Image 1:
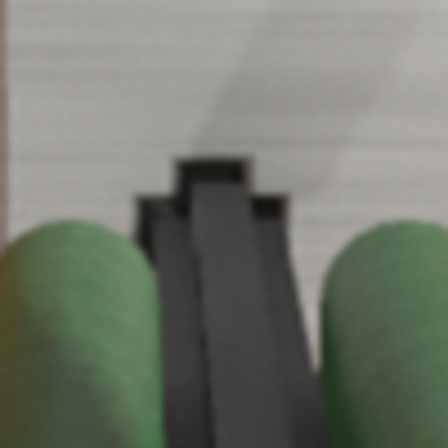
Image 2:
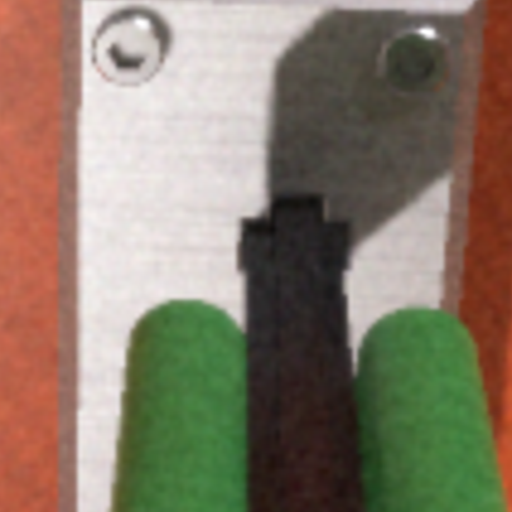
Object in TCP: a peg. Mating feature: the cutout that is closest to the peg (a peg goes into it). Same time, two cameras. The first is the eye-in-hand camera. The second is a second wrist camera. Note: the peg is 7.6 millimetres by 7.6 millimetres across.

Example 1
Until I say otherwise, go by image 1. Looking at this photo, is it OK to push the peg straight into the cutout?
Yes. It's lined up and straight, so push it straight in.
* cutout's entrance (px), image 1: (212, 231)
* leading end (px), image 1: (218, 245)
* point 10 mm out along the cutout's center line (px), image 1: (218, 289)
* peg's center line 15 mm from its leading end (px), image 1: (229, 339)
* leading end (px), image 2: (292, 254)
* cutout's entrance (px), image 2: (296, 246)
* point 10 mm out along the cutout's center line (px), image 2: (298, 303)
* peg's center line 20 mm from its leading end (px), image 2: (297, 376)
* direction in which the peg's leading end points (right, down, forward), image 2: [-0.01, -0.41, 0.91]
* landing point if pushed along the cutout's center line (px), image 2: (292, 243)
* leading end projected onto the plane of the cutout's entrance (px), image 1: (217, 235)
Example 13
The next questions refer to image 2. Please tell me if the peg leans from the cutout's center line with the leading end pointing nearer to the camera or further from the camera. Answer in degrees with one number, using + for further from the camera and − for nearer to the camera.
0
